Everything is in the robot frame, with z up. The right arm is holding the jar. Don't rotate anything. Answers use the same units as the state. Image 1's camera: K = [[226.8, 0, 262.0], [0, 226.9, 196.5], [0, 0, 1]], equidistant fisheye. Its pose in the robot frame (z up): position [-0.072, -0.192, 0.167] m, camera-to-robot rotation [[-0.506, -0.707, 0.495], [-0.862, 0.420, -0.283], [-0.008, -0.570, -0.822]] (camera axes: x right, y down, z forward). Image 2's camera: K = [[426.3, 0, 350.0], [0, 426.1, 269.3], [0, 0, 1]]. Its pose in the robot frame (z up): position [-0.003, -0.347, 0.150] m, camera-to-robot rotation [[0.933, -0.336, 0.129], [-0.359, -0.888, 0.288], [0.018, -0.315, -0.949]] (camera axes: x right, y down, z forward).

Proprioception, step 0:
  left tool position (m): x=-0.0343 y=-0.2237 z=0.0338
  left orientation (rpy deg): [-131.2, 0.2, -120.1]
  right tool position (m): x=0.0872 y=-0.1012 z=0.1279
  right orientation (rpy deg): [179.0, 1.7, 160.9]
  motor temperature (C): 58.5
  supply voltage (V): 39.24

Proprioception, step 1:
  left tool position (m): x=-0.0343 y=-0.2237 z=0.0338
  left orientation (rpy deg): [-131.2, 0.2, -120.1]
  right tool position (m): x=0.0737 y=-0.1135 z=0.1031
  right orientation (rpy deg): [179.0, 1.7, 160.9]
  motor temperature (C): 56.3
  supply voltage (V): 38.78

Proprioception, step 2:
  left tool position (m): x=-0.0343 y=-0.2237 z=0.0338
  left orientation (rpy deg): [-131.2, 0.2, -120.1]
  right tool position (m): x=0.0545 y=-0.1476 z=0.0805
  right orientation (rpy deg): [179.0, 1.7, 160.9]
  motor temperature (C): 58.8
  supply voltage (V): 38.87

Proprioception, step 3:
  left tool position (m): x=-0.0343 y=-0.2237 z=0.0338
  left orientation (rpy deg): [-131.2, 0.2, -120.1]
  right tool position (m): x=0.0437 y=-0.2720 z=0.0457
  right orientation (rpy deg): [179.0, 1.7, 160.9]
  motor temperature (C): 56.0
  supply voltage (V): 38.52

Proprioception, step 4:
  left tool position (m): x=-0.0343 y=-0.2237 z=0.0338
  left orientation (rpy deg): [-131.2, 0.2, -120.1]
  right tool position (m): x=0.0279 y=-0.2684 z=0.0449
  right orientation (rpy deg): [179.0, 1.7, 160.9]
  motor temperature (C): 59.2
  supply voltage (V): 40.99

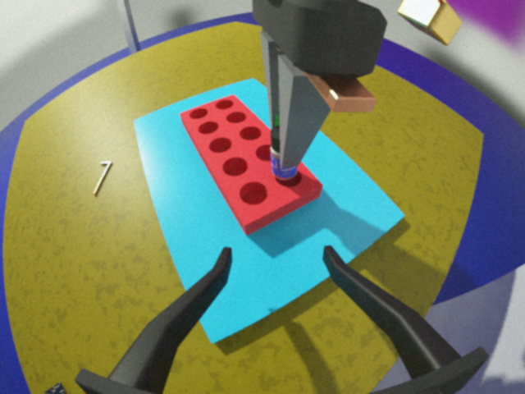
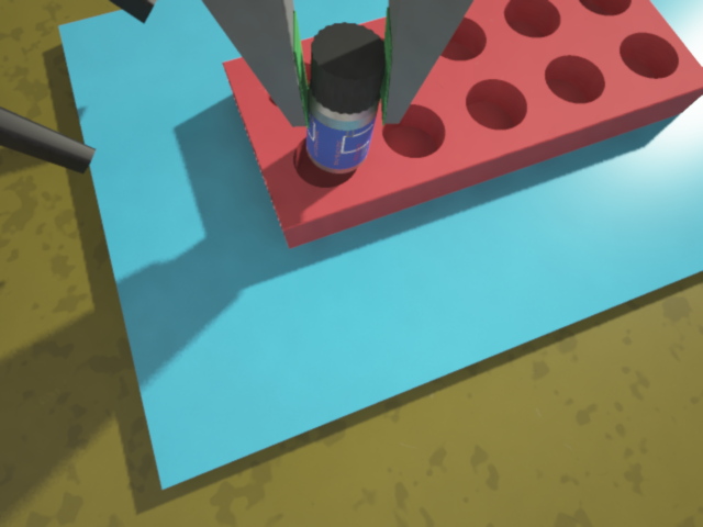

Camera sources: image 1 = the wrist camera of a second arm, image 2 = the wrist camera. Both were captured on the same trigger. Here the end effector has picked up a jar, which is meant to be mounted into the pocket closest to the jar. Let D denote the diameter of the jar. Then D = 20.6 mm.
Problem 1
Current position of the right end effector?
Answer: x=0.0279 y=-0.2684 z=0.0449
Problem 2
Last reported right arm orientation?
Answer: [179.0, 1.7, 160.9]
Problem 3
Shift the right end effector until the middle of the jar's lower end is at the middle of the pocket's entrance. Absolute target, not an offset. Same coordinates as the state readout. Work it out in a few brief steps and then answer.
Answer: Now at x=0.0279 y=-0.2684 z=0.0449
Move by x=-0.0042 y=-0.0009 z=-0.0011
x: 0.0279 - 0.0042 = 0.0237
y: -0.2684 - 0.0009 = -0.2693
z: 0.0449 - 0.0011 = 0.0438
So: x=0.0237 y=-0.2693 z=0.0438
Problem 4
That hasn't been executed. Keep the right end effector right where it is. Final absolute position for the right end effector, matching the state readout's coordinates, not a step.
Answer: x=0.0279 y=-0.2684 z=0.0449
